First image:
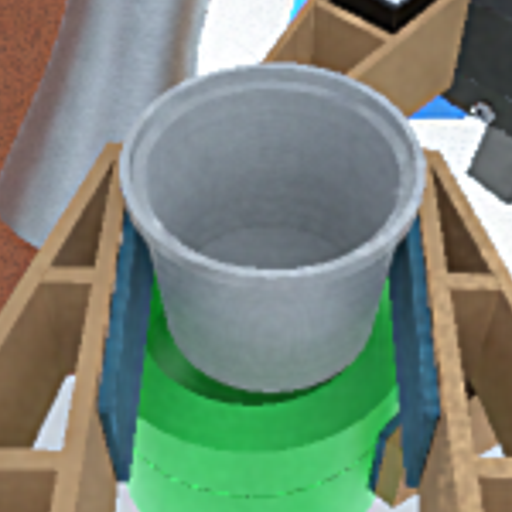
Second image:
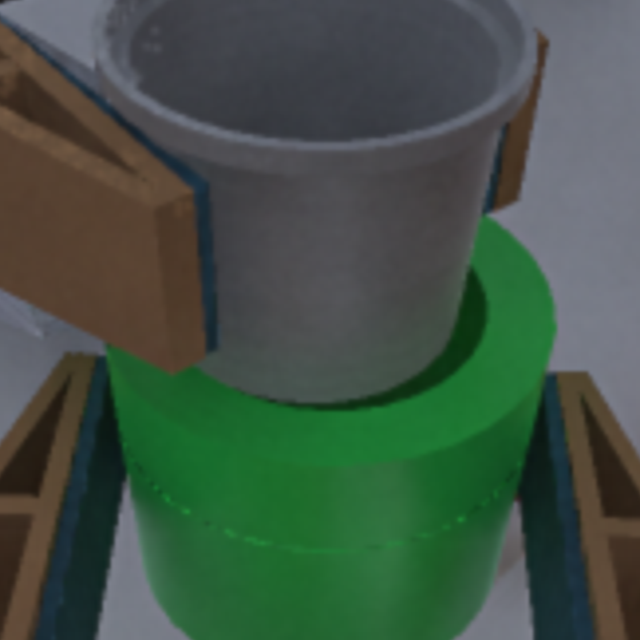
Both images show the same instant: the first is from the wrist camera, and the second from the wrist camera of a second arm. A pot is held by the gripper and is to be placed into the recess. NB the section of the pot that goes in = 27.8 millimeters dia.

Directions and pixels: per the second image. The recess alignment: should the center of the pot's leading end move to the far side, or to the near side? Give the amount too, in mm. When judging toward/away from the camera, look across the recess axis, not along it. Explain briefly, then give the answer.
The second image: leading end at (310, 300), recess at (329, 298)
The first image: leading end at (270, 303), recess at (253, 307)
Let g be the gap along the axis, d the offset away from the second image's camera, and s the offset to the right in the second image
s ≈ -1.8 mm
In the second image it looks -0.2 mm out along the axis: 0.78 g + 0.63 d + 0.01 s = -0.2
In the first image it looks 0.5 mm out along the axis: 0.61 g - 0.59 d + 0.53 s = 0.5
Solving: g = 1.0 mm, d = -1.5 mm
Answer: Far side, 1.5 mm
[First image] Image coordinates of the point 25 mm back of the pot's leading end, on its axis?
(272, 166)
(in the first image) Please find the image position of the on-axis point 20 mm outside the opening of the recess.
(252, 203)
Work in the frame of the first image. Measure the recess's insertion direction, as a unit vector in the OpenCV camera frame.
[-0.01, 0.61, 0.79]
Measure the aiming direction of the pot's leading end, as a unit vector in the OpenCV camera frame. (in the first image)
[-0.01, 0.61, 0.79]
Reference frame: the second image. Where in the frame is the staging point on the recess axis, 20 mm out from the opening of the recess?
(336, 103)
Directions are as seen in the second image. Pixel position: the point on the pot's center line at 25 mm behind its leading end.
(315, 40)
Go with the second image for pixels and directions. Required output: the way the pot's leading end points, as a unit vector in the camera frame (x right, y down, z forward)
[-0.03, 0.62, 0.79]
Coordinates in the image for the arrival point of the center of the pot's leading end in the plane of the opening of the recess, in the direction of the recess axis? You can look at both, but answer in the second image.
(310, 308)
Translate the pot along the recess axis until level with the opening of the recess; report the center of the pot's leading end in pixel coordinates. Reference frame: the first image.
(270, 307)
